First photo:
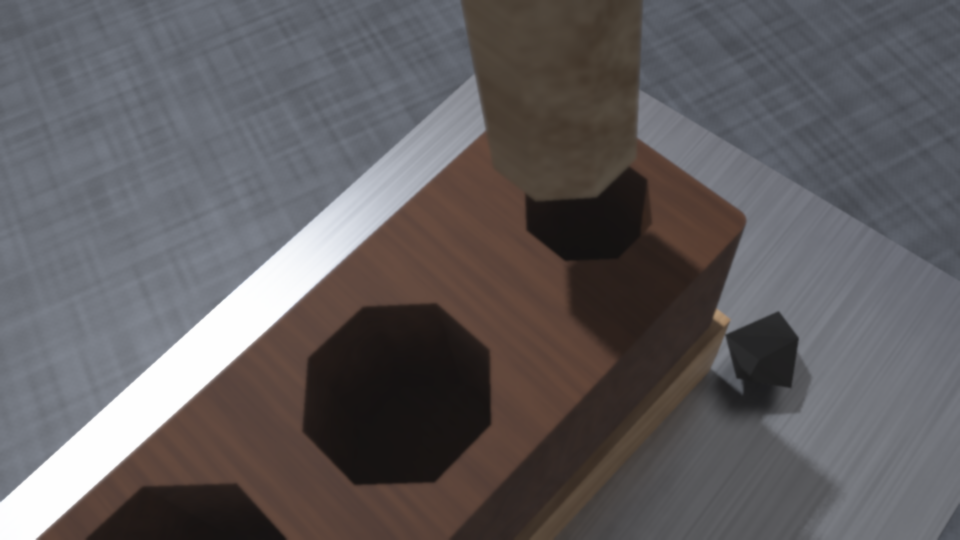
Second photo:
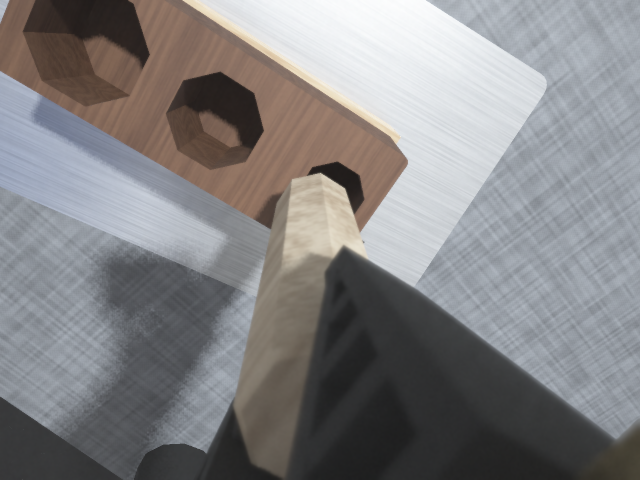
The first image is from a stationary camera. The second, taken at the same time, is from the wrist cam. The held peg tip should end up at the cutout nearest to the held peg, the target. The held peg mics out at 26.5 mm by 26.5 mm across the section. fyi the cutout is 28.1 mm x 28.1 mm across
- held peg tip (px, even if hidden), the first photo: (563,143)
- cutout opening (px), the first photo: (587,204)
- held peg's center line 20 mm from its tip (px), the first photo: (558,74)
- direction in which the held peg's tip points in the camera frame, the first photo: [0.12, 0.47, 0.87]
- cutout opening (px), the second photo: (331,194)
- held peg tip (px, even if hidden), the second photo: (313,208)
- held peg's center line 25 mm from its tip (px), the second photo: (314,227)
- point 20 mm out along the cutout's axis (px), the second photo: (332,207)
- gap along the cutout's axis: 35.0 mm
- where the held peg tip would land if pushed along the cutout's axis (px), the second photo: (314,185)
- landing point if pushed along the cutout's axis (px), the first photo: (564,231)
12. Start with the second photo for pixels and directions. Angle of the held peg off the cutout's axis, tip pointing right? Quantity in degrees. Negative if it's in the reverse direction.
-2
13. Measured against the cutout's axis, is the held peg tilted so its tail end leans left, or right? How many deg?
right, 2°
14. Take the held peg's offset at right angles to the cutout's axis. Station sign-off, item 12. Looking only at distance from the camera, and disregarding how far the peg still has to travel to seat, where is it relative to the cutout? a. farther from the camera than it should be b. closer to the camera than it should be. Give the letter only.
b
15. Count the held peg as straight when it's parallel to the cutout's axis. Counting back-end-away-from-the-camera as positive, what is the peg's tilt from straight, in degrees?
-2 degrees
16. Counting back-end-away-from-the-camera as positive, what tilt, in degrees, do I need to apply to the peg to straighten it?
2 degrees
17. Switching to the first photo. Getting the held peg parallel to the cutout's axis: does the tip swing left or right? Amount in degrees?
left, 2°
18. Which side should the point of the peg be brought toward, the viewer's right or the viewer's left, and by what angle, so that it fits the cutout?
The viewer's left, 2°
